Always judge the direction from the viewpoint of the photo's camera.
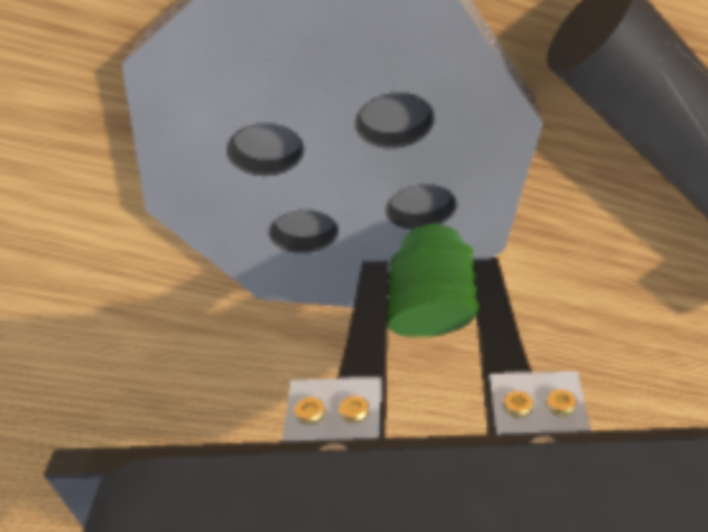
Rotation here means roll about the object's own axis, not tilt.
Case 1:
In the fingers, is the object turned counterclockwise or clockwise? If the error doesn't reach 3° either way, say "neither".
Counterclockwise
